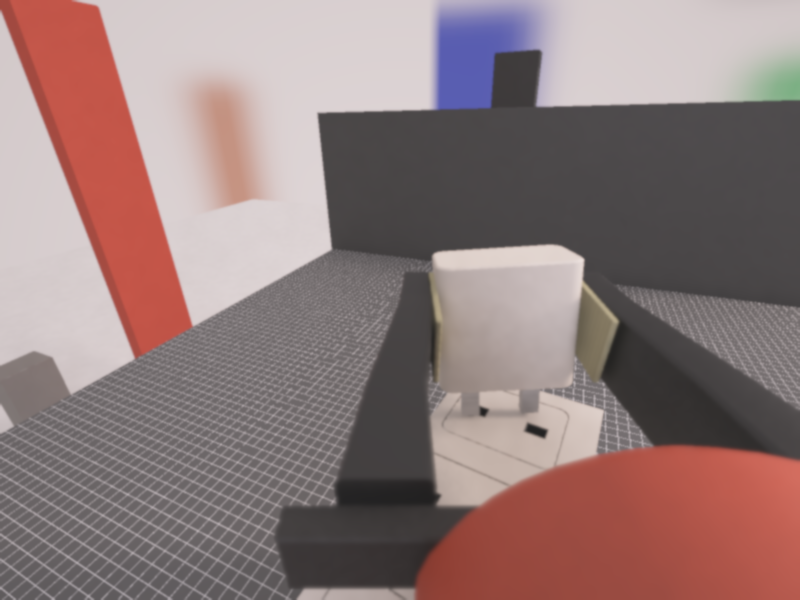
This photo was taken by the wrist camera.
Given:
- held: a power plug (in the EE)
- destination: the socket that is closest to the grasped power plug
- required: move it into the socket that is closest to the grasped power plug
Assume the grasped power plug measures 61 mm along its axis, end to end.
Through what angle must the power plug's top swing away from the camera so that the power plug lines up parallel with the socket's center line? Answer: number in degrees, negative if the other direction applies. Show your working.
Leading end at (499, 412)
50 mm back along its center line: (502, 286)
If it were straight, that would be at (512, 292)
The difference has a component of 5.8 px away from the camera
At about 1.23 px/mm, that's 5.8 / 1.23 = 4.7 mm
Its top leans asin(4.7 / 50) = 5° that way, so its leading end points toward the camera
=> -5
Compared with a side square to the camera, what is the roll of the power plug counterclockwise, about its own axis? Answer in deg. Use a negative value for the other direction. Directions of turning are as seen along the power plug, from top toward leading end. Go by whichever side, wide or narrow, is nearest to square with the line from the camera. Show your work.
Across its leading end, its midline runs from (461, 413) to (536, 410)
Square to the camera, that would run from (461, 408) to (538, 415)
So it's rolled about 14° counterclockwise
=> 14
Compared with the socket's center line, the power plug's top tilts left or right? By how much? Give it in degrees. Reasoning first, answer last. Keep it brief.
Leading end at (499, 412)
50 mm back along its center line: (502, 286)
If it were straight, that would be at (512, 292)
The difference has a component of 11.3 px left
At about 3.13 px/mm, that's 11.3 / 3.13 = 3.6 mm
Its top leans asin(3.6 / 50) = 4° that way, so its leading end points right
=> 4° left
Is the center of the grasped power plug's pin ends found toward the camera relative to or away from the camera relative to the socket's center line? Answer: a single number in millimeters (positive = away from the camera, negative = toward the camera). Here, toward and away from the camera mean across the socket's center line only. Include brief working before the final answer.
Leading end at (499, 412), socket at (505, 419)
Gap along the axis ≈ 0.9 mm
Pushed straight in, it lands at (499, 413)
Its miss has a component of 4.7 px away from the camera
Scale that way ≈ 1.81 px/mm
Offset = 4.7 / 1.81 = 2.6 mm
=> 2.6
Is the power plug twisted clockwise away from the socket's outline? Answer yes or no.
No
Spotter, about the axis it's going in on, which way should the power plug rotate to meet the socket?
Clockwise
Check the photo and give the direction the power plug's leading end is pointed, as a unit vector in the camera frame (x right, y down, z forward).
[0.06, 0.94, 0.33]
